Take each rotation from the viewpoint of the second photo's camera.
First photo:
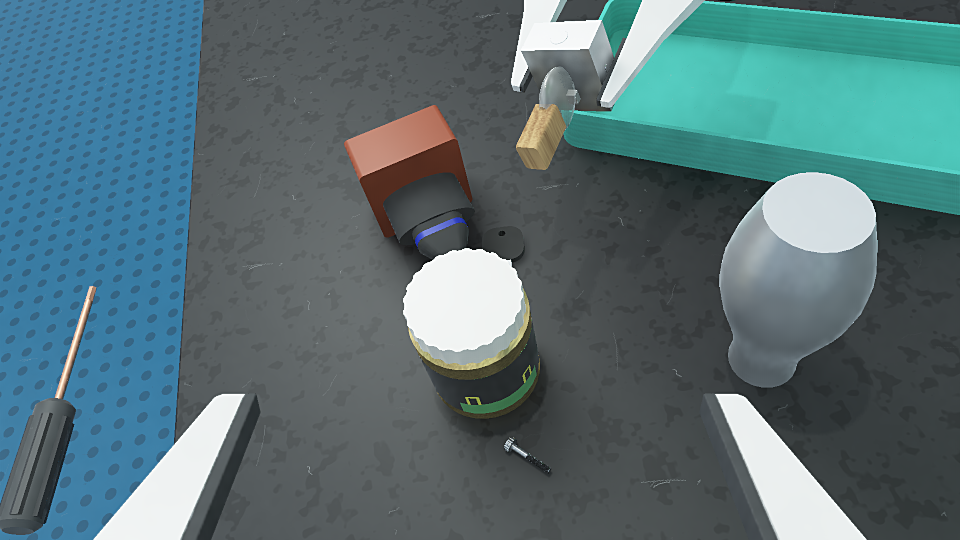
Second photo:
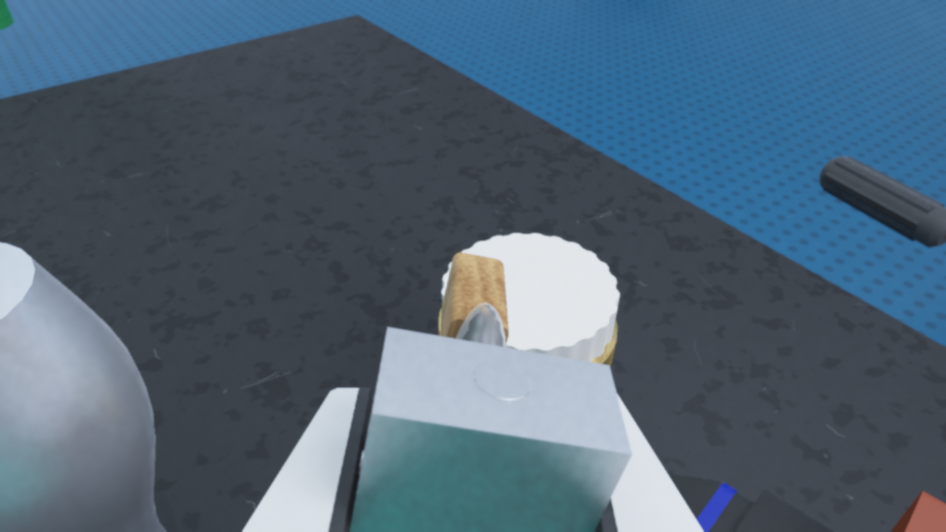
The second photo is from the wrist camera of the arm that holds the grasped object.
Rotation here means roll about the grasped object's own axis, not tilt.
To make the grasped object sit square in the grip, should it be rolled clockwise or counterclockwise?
counterclockwise

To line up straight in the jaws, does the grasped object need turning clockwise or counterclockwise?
counterclockwise
